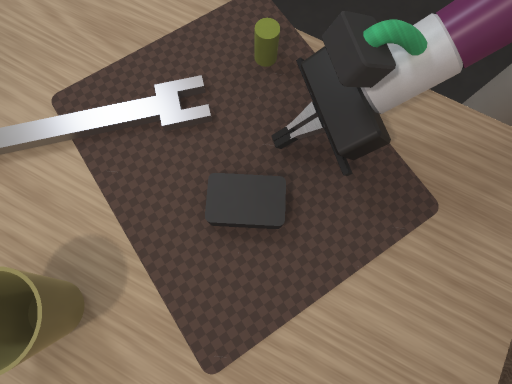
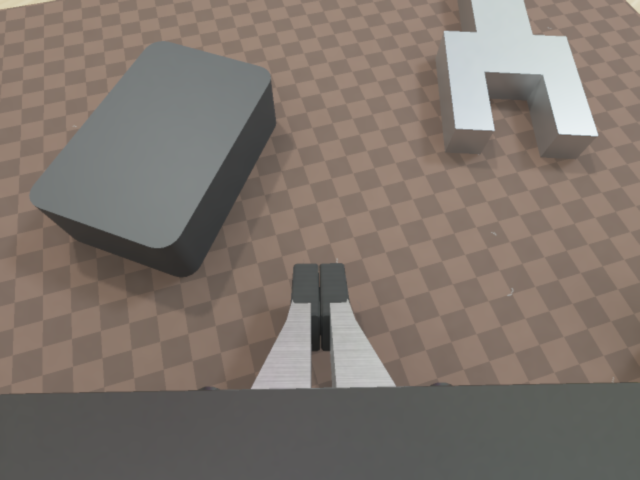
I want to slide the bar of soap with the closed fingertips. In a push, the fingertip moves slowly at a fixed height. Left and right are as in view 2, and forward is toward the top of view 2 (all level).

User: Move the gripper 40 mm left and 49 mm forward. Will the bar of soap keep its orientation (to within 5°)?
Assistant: No.

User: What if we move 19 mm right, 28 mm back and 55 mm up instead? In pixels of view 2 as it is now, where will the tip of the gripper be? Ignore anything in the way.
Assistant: (455, 324)

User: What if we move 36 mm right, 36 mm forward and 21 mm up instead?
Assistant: (443, 139)

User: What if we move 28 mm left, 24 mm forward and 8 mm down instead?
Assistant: (236, 221)
